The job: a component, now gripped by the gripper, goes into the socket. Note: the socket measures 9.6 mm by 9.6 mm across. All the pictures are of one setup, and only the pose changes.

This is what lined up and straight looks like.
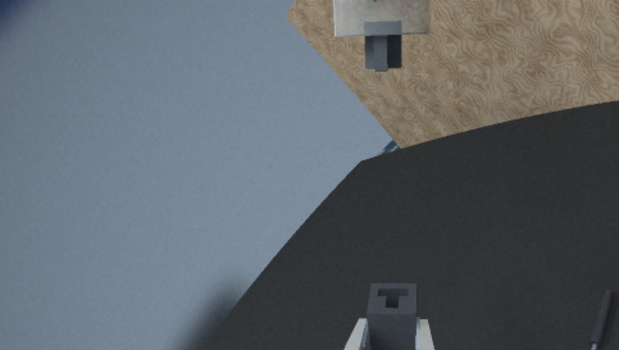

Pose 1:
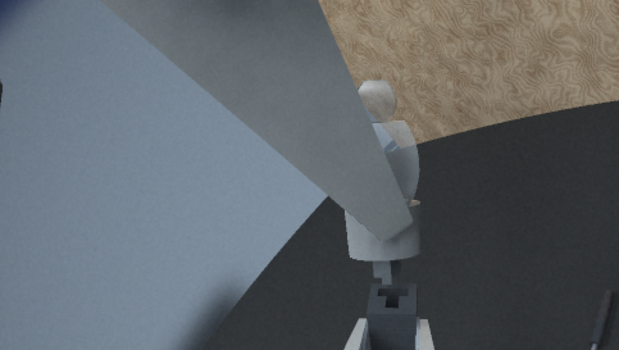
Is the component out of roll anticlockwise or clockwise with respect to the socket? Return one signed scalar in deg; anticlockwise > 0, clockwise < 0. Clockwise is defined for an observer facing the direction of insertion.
+3

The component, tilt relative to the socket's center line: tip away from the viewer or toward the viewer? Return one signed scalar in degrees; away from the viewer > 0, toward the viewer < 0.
-12

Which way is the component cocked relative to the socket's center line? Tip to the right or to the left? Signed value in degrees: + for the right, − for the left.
+1

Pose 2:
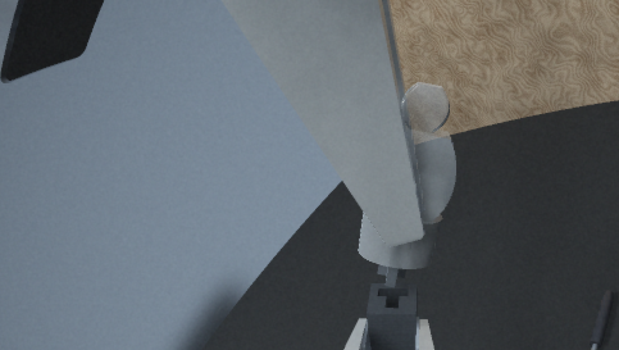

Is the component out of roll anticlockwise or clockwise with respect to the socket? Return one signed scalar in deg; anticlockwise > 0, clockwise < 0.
0

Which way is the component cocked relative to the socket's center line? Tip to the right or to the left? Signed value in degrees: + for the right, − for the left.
-11

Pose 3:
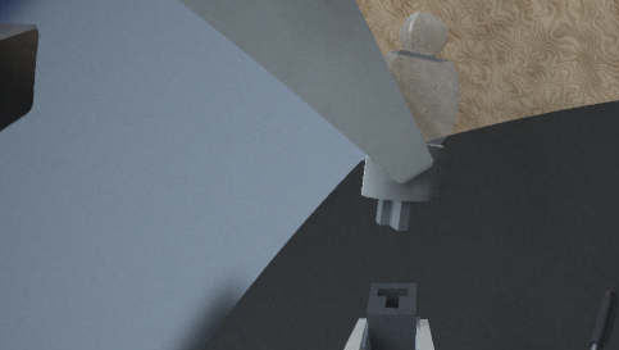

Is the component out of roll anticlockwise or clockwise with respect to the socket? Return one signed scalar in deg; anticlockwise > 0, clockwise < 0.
+28

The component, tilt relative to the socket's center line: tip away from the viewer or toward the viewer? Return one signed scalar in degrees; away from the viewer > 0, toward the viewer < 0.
-14

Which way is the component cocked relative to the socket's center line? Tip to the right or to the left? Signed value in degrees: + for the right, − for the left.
-9

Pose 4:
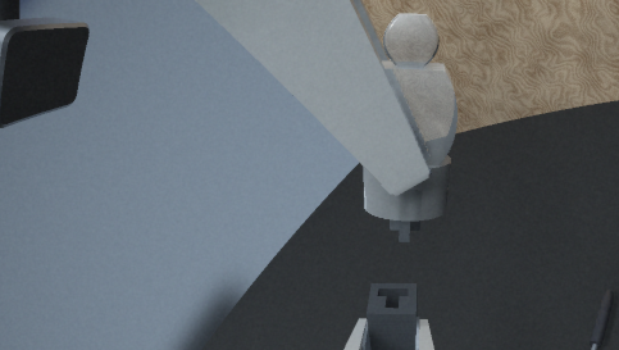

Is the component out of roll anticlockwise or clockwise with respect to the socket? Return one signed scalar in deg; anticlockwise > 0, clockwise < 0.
0

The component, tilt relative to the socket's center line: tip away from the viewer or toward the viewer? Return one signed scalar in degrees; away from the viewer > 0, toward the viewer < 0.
+7

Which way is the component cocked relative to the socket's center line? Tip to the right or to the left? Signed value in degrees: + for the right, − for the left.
-2

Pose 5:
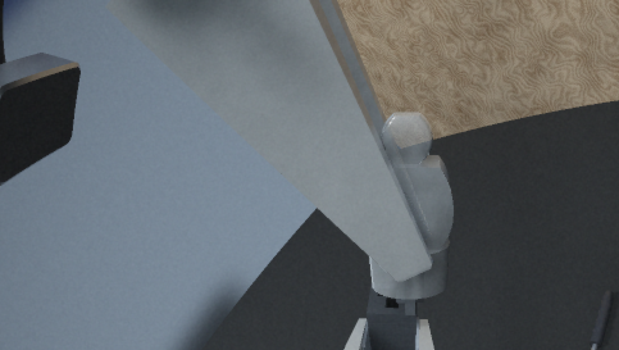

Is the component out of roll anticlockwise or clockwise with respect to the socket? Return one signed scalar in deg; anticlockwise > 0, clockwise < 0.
+1

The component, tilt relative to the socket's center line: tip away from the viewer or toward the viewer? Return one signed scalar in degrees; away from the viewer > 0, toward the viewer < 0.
+4

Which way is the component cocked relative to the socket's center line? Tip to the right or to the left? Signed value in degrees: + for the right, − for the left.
0

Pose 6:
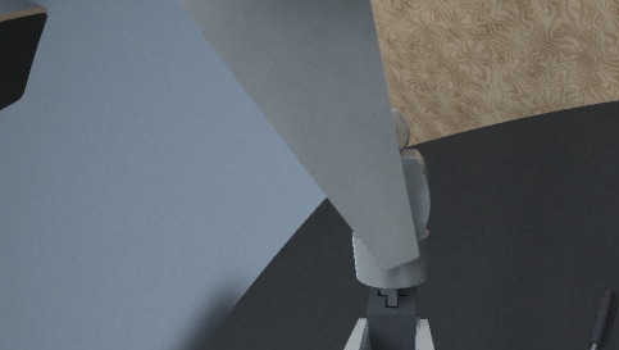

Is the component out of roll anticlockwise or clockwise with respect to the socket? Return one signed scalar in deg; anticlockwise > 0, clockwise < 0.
0

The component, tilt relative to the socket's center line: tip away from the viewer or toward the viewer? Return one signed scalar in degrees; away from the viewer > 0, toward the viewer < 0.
0

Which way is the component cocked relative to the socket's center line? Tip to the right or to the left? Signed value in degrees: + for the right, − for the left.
0

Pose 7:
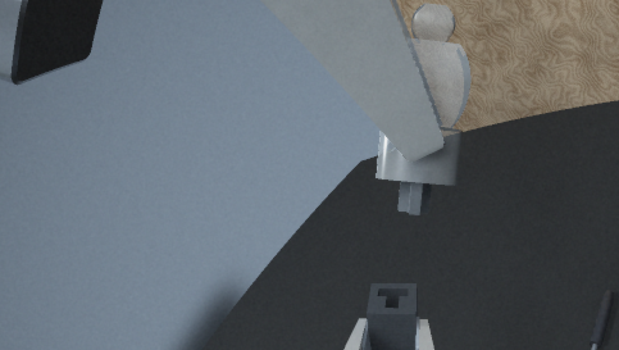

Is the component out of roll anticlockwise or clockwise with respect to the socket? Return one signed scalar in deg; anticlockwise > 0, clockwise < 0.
+3

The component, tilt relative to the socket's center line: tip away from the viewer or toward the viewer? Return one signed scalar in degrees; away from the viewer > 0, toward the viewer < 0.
-20

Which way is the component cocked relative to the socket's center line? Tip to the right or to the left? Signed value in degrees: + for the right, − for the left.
-7
